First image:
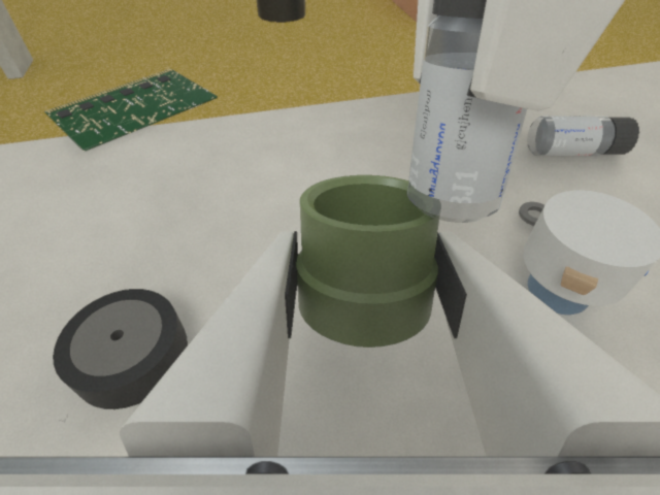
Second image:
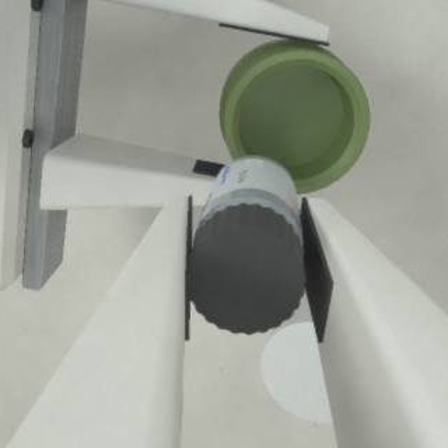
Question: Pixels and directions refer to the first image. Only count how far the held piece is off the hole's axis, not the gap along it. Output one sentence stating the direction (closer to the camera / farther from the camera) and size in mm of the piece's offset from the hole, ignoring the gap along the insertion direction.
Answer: The piece is 2.6 mm closer to the camera.
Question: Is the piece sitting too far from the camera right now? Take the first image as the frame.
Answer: No
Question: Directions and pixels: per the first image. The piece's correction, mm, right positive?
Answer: -19.5 mm
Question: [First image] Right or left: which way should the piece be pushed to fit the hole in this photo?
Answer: It should be pushed to the left.
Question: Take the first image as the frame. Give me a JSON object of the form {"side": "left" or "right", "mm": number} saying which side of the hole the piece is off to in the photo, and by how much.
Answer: {"side": "right", "mm": 19.5}
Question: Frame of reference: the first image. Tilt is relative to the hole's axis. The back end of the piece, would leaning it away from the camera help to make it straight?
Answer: Yes
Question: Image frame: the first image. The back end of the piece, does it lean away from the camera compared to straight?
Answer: No
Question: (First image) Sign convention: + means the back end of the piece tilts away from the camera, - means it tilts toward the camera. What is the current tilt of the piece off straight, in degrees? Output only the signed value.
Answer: -4
